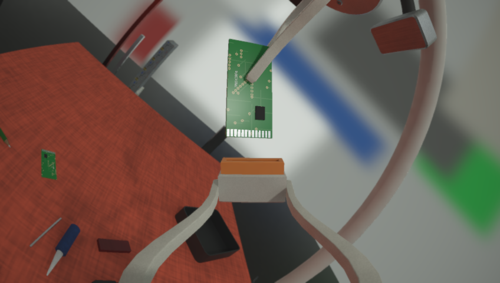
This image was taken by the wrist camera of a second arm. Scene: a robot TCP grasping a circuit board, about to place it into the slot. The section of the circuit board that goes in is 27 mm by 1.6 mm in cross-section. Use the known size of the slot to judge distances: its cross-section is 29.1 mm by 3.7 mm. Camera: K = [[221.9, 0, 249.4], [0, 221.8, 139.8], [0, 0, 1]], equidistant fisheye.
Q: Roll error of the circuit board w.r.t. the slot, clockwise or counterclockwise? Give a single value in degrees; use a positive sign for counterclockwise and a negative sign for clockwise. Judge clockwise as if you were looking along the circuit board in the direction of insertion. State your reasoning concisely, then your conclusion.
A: Across its tip, its midline runs from (225, 136) to (271, 138)
Matched to the slot, that would run from (224, 137) to (274, 137)
So it's rolled about 24° counterclockwise
Answer: 24

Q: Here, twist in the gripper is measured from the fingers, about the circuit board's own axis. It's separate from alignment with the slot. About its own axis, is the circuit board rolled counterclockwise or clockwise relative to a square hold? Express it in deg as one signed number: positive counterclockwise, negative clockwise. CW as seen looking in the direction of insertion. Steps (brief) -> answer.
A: Across its tip, its midline runs from (225, 136) to (271, 138)
Square in the fingers, that would run from (224, 137) to (273, 138)
So it's rolled about 9° counterclockwise
Answer: 9

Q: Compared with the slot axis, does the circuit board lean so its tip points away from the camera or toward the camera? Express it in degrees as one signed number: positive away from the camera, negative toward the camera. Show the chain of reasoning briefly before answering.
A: If it were straight, the circuit board would be seen about 80° from end-on
It's seen about 94° from end-on
Its tail end leans 94 - 80 = 14° away from the camera, so its tip points toward the camera
Answer: -14

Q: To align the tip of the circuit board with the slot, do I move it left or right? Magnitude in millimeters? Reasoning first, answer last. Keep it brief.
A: Tip at (249, 137), slot at (252, 159)
Gap along the axis ≈ 12.9 mm
Pushed straight in, it lands at (249, 160)
Its miss has a component of 2.8 px left
Scale that way ≈ 1.79 px/mm
Offset = 2.8 / 1.79 = 1.6 mm
Answer: 1.6 mm right

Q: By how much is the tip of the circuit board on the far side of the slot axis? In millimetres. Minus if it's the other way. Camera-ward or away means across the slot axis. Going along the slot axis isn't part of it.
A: -1.6

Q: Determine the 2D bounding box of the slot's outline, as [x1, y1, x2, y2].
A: [226, 158, 278, 160]

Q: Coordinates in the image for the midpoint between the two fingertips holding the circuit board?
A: (246, 81)

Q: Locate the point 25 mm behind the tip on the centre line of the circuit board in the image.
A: (250, 92)

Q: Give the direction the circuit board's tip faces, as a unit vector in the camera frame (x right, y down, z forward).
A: [-0.01, 1.00, -0.05]

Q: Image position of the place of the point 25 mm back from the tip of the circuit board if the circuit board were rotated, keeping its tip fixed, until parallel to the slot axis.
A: (250, 91)

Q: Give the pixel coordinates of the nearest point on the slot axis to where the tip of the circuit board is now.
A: (252, 137)
